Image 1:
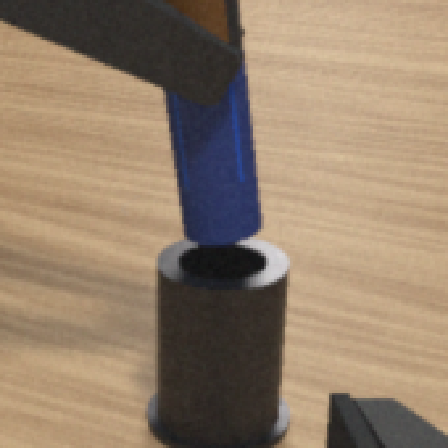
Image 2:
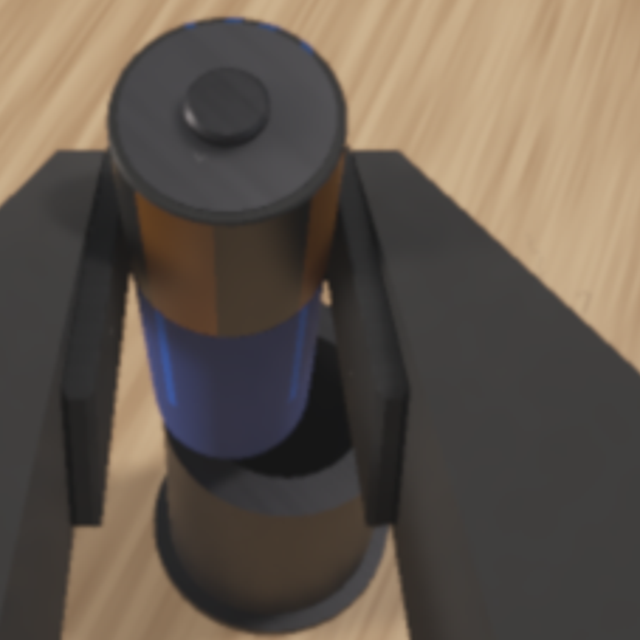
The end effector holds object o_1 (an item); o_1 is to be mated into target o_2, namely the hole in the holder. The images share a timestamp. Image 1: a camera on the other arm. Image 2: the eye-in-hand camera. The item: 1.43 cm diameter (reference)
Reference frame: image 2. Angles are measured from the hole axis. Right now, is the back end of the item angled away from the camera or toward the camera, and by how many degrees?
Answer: Toward the camera, 8 degrees

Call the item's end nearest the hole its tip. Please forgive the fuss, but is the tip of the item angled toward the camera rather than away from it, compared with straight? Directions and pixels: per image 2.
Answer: No

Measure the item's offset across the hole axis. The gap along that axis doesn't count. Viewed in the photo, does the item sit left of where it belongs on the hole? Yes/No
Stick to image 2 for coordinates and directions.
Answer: Yes

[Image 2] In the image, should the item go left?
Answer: No
